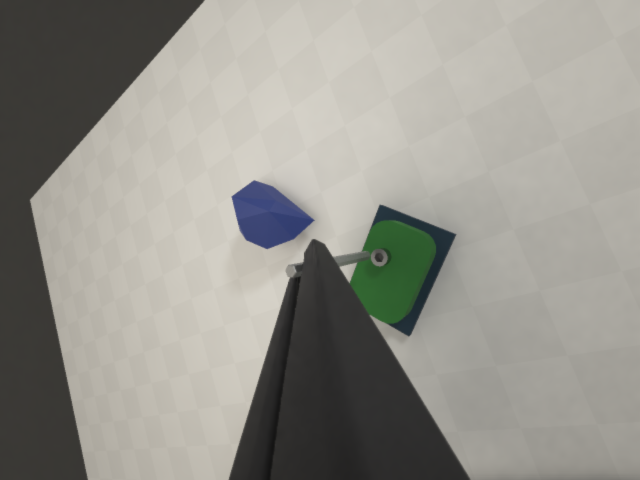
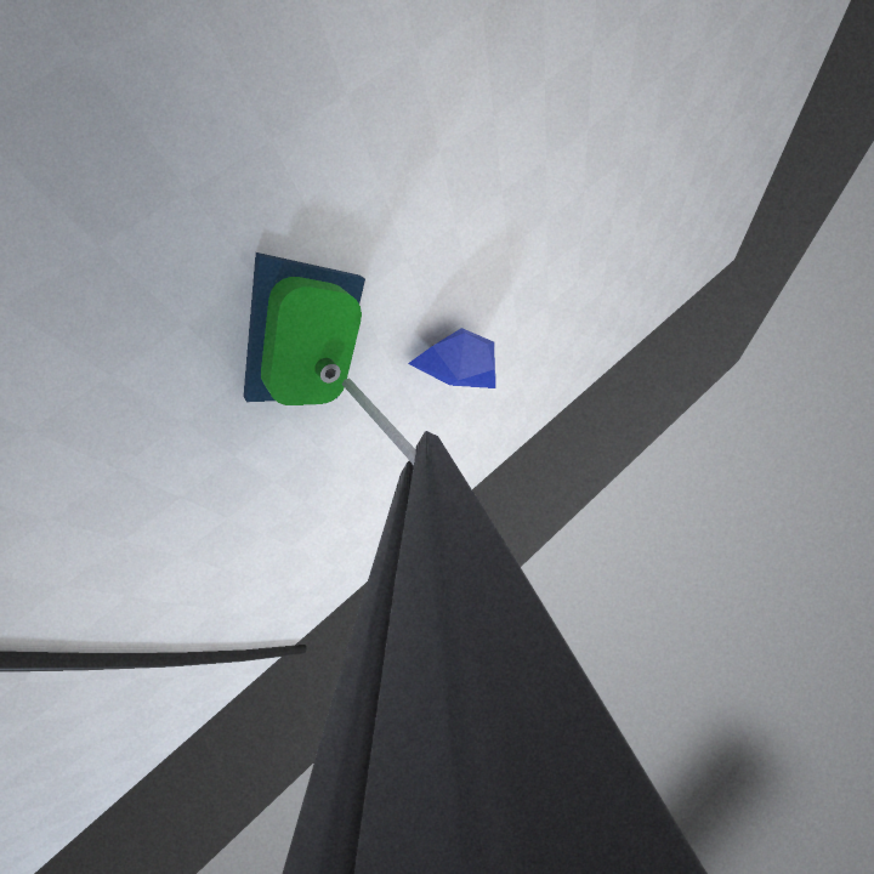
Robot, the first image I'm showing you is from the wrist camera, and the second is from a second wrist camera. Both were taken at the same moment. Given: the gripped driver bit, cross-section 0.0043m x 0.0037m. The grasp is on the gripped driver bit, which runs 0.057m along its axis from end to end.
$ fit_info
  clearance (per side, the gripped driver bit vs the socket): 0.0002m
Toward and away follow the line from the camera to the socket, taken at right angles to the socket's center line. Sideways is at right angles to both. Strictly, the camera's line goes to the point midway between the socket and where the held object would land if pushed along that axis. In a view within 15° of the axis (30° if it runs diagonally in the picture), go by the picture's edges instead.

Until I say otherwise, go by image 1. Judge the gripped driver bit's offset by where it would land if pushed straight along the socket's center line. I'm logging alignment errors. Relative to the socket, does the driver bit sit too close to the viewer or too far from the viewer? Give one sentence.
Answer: It sits too far from the viewer.

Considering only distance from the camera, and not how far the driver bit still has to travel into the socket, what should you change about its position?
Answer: Move it closer to the camera

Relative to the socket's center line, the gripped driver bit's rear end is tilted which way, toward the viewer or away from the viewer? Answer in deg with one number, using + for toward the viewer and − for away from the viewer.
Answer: 0.0

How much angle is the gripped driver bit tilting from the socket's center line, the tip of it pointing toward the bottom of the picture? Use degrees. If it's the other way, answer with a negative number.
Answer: 0.0

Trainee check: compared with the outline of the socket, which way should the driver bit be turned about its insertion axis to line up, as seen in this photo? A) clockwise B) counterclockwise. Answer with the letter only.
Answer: B

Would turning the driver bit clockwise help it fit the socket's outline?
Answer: No.
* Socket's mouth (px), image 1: (379, 257)
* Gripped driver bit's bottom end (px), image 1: (366, 255)
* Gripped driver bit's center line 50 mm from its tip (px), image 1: (303, 268)
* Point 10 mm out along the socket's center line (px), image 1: (370, 259)
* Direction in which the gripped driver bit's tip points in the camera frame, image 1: [0.52, -0.04, 0.85]
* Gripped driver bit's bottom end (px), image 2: (346, 382)
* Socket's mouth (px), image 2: (330, 373)
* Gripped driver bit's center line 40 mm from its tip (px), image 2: (404, 446)
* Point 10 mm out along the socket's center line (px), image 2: (342, 387)
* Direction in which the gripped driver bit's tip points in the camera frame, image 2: [-0.59, -0.58, 0.57]
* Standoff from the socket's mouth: 6.7 mm
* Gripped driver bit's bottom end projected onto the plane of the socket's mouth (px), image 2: (338, 373)
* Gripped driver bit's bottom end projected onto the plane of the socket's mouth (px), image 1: (372, 254)
